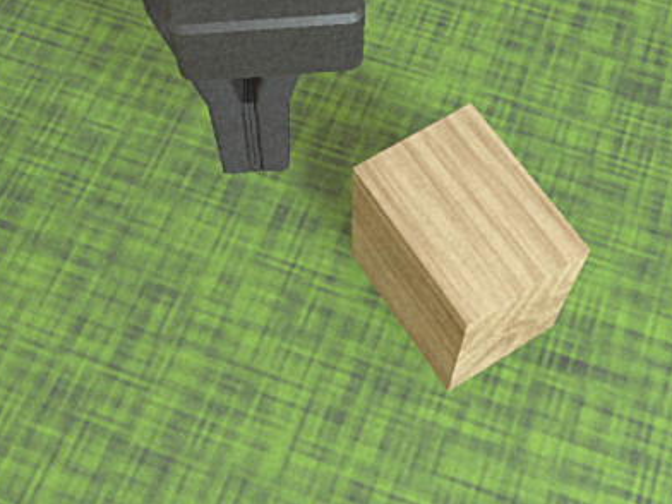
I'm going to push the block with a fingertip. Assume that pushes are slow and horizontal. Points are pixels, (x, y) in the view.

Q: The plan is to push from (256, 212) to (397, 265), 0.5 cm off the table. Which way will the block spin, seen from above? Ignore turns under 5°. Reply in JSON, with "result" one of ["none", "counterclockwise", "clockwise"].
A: {"result": "none"}
